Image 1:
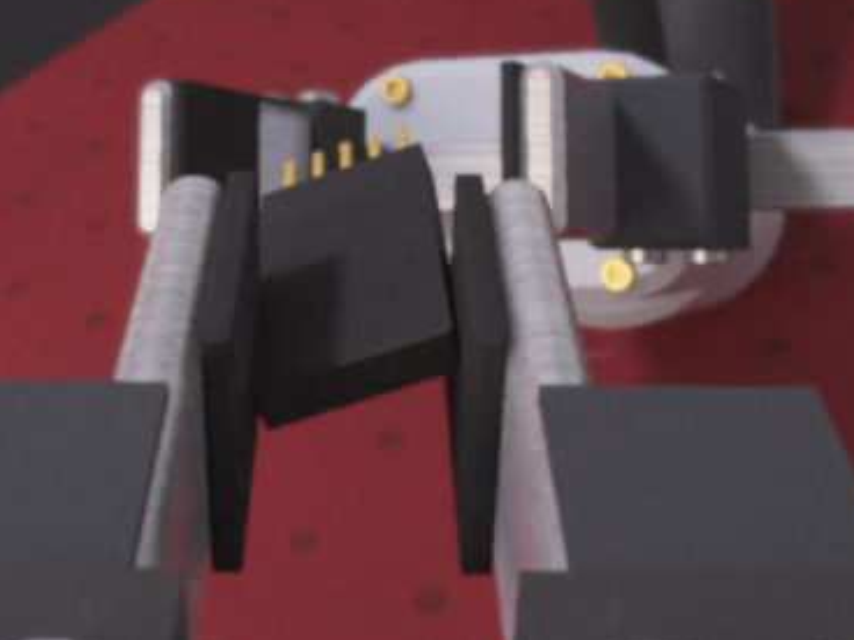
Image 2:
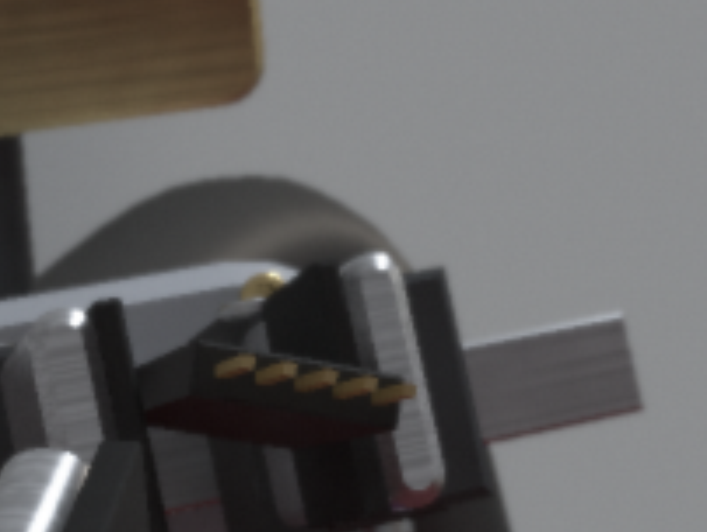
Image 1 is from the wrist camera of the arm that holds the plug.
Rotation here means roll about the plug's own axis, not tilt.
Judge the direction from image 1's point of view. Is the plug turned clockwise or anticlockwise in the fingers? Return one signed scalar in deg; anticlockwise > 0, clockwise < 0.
20
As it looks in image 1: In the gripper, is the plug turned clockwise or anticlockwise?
Anticlockwise
